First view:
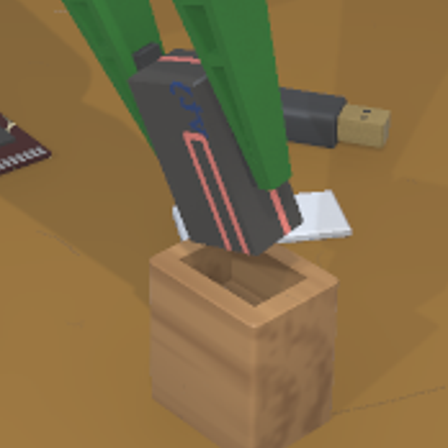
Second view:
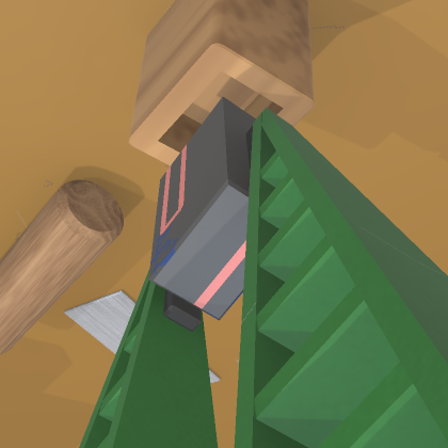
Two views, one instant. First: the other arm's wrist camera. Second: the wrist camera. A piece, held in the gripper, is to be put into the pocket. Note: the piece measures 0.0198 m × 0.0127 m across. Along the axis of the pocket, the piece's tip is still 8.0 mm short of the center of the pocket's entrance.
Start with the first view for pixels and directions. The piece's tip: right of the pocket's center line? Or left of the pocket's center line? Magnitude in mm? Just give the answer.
1 mm right
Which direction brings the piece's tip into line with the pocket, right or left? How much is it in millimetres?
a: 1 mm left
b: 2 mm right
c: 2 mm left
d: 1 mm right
a
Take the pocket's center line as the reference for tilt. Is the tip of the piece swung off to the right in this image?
Yes.
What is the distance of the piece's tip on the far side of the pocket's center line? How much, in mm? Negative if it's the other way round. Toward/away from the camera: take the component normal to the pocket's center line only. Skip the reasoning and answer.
0
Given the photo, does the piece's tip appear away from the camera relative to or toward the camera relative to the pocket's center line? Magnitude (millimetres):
0 mm
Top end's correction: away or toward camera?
toward
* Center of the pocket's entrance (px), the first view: (242, 268)
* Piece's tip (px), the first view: (247, 233)
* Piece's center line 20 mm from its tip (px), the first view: (212, 142)
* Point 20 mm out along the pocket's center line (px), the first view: (244, 180)
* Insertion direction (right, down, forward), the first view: [0.01, 0.86, 0.52]
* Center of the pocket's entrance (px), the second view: (219, 124)
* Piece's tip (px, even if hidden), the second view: (219, 156)
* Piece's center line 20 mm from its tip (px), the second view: (221, 204)
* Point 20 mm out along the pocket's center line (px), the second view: (214, 201)
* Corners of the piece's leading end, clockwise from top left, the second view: (223, 99), (275, 134), (215, 210), (164, 177)
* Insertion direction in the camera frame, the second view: [0.01, -0.72, 0.70]
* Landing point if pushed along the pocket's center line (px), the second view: (221, 127)
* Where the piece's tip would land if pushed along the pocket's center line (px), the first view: (246, 268)
